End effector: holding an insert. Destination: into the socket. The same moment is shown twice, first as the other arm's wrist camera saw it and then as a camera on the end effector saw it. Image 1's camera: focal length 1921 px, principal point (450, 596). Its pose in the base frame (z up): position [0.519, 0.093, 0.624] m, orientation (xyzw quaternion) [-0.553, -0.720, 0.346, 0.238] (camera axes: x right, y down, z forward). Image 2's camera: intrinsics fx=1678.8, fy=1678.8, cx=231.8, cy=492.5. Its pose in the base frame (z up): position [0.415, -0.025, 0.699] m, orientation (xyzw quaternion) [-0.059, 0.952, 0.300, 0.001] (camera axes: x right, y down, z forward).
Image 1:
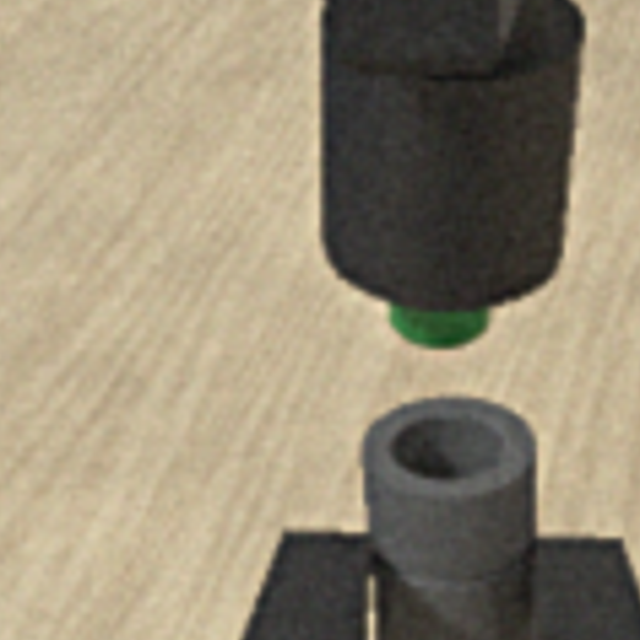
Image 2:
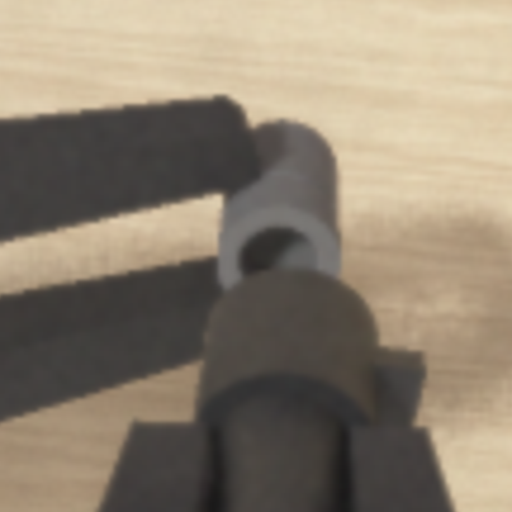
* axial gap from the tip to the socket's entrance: 9.9 mm

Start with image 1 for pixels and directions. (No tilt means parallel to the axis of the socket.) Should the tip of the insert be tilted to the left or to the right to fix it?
The tip should be tilted to the right.

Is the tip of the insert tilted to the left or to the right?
The tip is tilted to the left.

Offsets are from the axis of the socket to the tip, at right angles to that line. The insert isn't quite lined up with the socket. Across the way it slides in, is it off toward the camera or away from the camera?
away

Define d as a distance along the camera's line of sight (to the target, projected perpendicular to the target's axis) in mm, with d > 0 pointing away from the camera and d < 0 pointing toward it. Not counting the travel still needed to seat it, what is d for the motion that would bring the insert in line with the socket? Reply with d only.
-1.8
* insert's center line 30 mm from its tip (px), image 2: (280, 492)
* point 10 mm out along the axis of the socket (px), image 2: (277, 309)
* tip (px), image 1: (439, 321)
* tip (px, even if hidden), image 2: (295, 303)
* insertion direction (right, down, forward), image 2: [0.04, -0.58, 0.82]
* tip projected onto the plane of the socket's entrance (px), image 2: (295, 258)
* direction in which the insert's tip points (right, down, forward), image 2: [0.07, -0.64, 0.76]
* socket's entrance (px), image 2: (278, 263)

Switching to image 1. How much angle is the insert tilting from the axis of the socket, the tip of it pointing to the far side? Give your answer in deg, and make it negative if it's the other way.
2.9

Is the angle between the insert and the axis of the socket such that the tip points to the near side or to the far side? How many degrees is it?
far side, 2.9°
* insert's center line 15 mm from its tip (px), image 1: (447, 138)
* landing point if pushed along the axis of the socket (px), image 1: (443, 431)
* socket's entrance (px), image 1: (448, 445)
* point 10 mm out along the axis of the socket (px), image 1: (444, 333)
